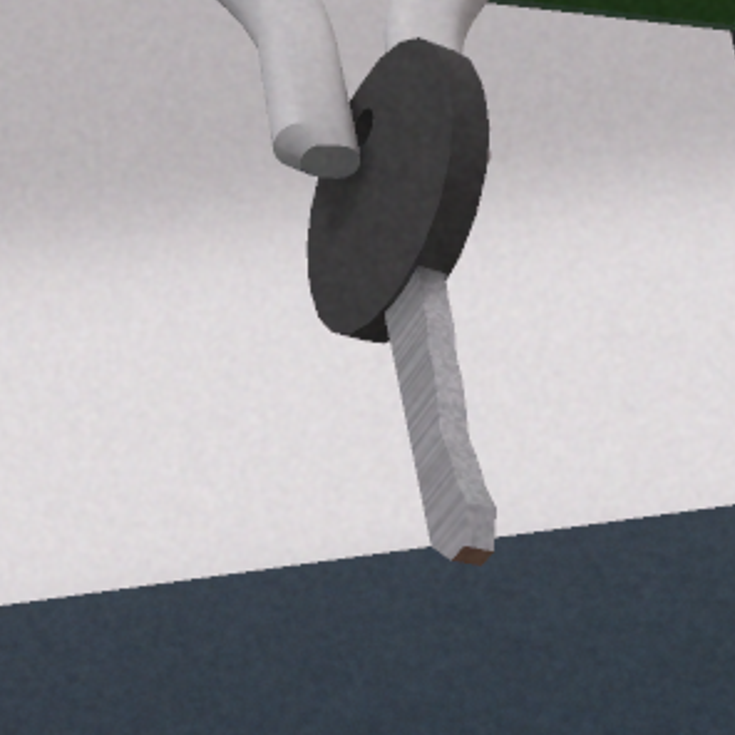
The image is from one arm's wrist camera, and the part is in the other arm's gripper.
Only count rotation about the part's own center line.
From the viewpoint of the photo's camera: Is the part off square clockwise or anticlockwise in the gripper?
clockwise
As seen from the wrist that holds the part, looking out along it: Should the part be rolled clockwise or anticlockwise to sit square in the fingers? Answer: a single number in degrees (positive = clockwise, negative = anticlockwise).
16
